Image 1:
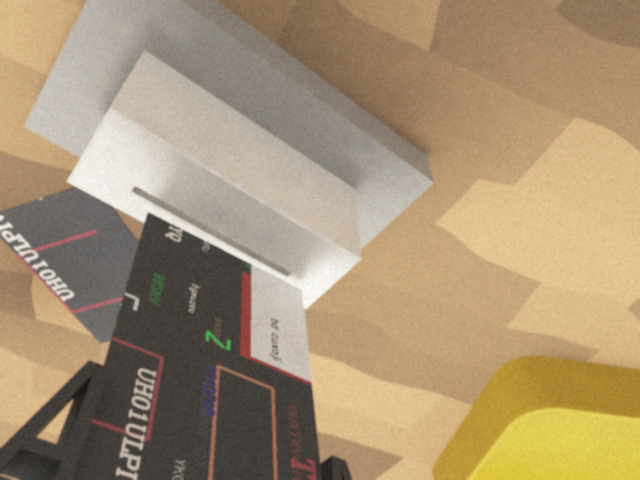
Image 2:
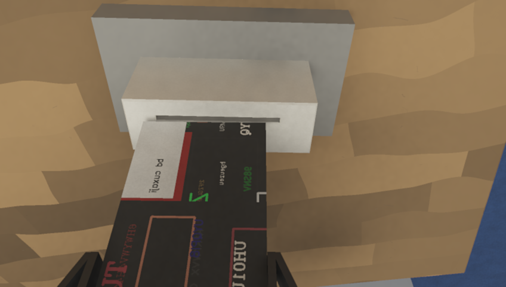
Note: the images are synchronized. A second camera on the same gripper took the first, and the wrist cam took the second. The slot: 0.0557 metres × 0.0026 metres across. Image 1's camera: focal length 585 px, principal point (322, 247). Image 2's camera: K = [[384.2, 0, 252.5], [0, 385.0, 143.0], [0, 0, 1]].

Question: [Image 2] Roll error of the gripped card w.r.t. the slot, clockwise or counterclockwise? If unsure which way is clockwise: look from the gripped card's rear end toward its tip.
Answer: counterclockwise
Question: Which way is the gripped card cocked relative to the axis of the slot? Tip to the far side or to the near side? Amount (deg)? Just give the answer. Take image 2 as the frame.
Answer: 8.0° to the near side
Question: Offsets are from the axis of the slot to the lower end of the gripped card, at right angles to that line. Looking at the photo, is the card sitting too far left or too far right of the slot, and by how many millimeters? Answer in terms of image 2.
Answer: Too far left, 5.8 mm
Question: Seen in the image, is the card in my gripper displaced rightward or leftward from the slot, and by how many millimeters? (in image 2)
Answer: Leftward, 5.8 mm
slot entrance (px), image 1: (216, 235)
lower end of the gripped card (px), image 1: (229, 253)
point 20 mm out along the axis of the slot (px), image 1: (206, 281)
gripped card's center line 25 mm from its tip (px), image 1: (225, 307)
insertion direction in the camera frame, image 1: [0.00, -0.66, 0.76]
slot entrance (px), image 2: (218, 119)
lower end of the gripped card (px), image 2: (204, 122)
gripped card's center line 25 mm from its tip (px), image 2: (198, 167)
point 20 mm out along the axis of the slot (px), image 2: (214, 149)
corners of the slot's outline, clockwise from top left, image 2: (155, 116), (280, 118), (279, 123), (156, 120)
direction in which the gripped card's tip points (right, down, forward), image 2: [0.02, -0.75, 0.66]
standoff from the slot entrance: 3.4 mm
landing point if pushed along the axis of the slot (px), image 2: (205, 117)
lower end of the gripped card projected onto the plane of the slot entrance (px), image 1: (230, 246)
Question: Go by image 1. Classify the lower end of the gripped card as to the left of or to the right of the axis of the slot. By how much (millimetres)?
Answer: 4.9 mm right
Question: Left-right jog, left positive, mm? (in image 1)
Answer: 4.9 mm
